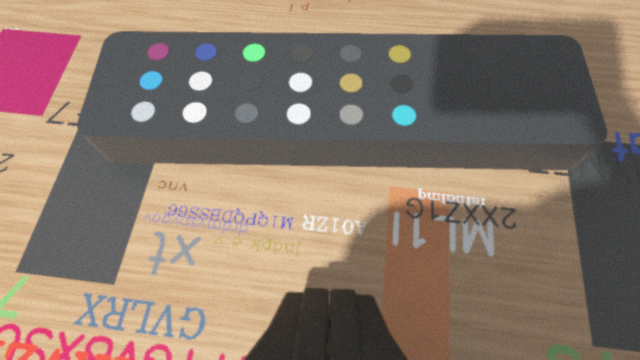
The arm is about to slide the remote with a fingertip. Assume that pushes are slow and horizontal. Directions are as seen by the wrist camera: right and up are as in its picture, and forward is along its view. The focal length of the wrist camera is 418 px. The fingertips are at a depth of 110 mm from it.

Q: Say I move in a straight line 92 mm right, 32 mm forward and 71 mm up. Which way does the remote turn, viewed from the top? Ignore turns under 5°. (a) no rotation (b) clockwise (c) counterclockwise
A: c

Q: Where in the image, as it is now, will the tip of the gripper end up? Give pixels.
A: [597, 84]

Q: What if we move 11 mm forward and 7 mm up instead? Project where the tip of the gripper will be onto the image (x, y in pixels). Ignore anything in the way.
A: [326, 288]
